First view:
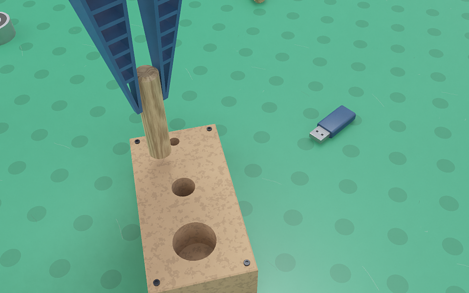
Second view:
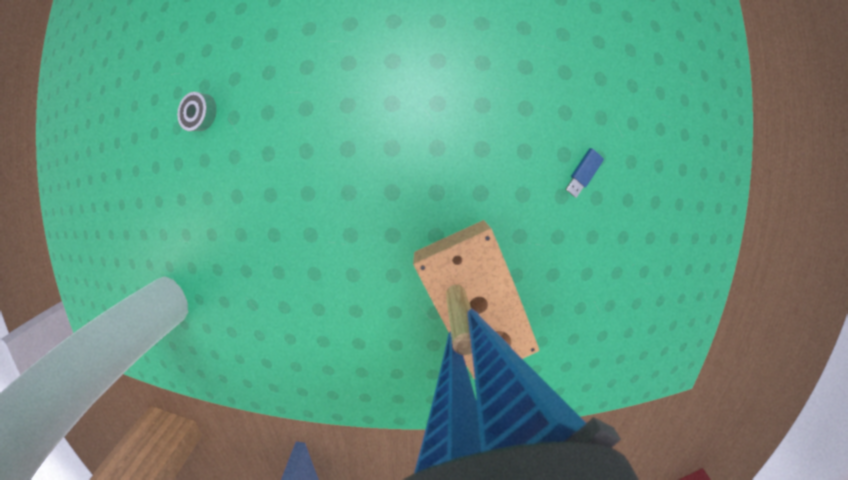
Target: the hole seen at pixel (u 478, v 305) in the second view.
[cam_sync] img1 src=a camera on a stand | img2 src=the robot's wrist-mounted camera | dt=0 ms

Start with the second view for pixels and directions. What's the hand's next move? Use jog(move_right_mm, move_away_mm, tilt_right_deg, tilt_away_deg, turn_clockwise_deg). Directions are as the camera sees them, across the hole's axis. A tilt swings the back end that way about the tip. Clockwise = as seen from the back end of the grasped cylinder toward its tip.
jog(14.2, 21.9, 0, 0, 0)
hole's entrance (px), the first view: (183, 187)
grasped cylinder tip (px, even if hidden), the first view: (160, 152)
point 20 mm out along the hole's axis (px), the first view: (180, 168)
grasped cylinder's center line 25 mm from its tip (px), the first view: (155, 126)
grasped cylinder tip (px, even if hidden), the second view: (455, 292)
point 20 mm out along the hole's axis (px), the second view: (482, 317)
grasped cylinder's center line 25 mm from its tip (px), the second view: (459, 308)
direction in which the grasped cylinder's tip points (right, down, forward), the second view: [0.00, -0.27, 0.96]
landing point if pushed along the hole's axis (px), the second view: (454, 286)
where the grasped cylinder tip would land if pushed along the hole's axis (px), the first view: (162, 163)
